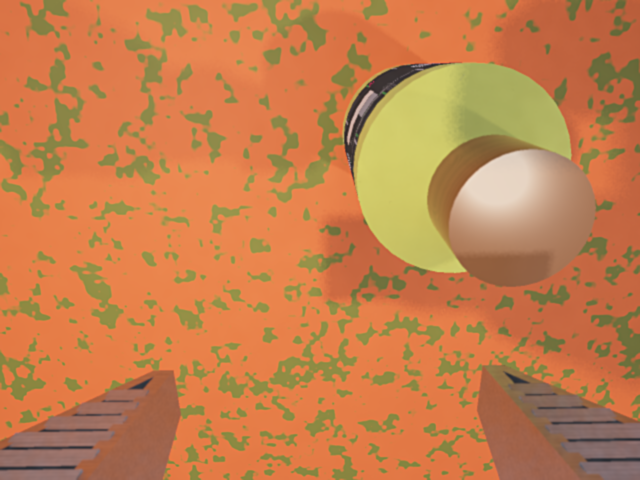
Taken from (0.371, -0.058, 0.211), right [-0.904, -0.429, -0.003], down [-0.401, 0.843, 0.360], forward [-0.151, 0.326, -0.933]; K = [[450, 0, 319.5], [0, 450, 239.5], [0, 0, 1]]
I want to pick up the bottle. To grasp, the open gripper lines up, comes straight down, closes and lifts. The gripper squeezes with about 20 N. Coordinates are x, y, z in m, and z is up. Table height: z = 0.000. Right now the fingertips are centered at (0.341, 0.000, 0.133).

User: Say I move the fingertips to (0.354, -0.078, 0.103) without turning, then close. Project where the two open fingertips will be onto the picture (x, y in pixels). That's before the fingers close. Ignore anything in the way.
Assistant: (277, 15) and (579, 8)

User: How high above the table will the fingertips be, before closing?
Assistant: 0.103 m

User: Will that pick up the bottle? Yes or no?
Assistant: No
